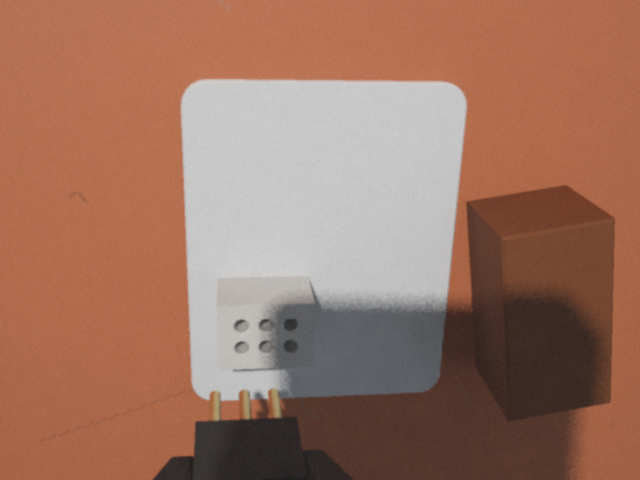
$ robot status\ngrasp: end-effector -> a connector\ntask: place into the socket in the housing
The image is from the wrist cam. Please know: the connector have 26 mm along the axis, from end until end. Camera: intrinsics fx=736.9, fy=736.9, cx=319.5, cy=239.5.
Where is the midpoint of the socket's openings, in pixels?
(266, 337)
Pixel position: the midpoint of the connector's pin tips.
(244, 406)
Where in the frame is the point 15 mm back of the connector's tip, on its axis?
(247, 462)
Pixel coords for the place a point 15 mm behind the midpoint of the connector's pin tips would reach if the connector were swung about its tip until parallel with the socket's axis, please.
(246, 459)
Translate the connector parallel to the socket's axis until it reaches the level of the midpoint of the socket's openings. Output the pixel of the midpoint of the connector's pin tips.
(241, 338)
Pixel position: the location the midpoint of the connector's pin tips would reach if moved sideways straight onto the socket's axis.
(273, 403)
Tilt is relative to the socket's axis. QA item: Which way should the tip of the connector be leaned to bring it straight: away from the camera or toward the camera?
The tip should be leaned 2° away from the camera.
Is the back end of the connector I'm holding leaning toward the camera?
No.
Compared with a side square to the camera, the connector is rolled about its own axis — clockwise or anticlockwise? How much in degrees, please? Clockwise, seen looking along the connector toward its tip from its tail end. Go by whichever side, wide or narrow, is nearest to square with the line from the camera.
clockwise, 2 degrees
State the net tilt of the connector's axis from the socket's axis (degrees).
2 degrees
